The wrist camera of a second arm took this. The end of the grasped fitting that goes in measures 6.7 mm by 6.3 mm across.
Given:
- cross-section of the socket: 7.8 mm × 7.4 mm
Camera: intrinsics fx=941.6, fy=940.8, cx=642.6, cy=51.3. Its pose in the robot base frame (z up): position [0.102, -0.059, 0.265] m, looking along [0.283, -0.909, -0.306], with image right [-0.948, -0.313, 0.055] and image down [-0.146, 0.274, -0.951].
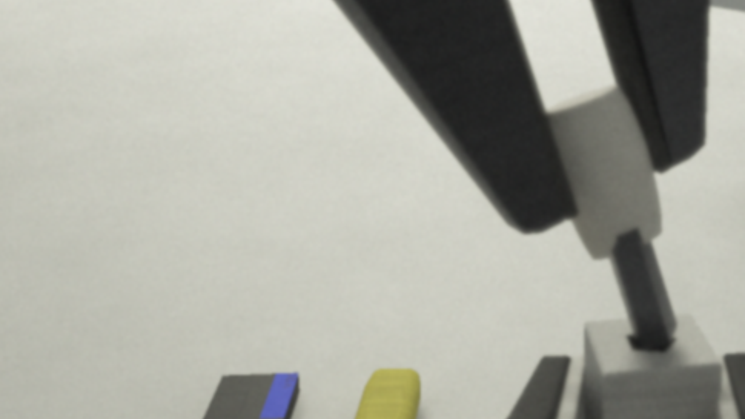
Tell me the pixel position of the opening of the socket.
(650, 341)
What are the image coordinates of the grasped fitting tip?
(656, 336)
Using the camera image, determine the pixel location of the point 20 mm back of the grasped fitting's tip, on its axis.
(617, 213)
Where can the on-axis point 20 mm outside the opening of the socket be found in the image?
(654, 211)
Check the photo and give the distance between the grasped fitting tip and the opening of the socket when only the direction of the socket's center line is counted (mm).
1 mm
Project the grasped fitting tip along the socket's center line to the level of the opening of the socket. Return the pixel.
(656, 344)
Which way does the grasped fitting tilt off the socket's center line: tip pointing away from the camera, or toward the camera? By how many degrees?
away, 4°
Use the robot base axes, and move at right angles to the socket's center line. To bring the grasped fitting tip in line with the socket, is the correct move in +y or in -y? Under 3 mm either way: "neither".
neither
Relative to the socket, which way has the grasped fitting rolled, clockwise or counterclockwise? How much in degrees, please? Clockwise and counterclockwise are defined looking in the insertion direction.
counterclockwise, 6°
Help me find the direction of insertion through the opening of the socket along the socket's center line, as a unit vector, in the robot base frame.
[-0.07, 0.12, -0.99]
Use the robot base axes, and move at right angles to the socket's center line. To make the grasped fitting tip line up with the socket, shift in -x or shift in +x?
+x
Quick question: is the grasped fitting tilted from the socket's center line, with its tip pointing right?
yes
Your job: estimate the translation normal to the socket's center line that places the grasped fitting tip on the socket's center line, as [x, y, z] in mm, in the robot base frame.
[1.1, -0.6, -0.2]
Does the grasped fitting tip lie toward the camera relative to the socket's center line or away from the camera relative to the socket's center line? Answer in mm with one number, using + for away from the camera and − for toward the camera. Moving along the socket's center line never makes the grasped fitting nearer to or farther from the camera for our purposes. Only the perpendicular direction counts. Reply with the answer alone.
-1
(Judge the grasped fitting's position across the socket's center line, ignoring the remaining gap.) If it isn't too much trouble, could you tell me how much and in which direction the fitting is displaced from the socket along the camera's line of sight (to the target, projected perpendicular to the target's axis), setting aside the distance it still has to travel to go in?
1 mm toward the camera
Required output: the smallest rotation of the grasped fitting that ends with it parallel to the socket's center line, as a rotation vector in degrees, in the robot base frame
[9, -15, -3]
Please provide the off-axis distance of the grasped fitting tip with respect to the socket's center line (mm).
1 mm
